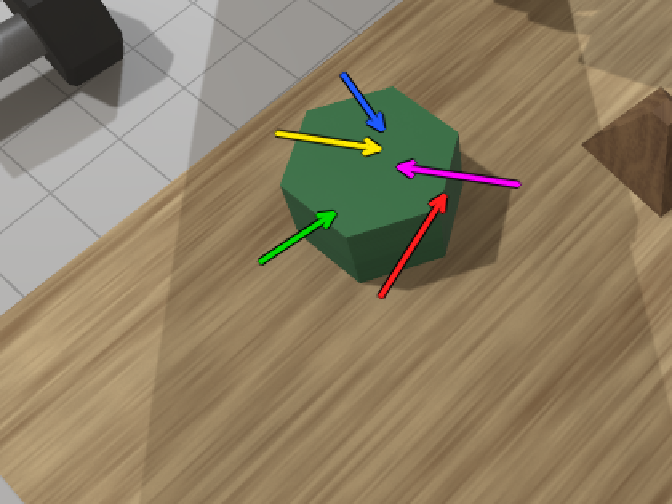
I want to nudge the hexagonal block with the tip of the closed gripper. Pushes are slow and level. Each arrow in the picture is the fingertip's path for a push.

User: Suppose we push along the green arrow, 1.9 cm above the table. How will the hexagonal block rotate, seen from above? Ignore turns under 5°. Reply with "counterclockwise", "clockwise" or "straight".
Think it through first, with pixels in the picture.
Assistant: The push goes from (260, 261) to (332, 213).
In the picture, it goes mostly right.
The center of mass is at (376, 184).
The push's line passes through the center of mass.
Pushing right, through the center of mass, slides it with almost no turn.
Answer: straight
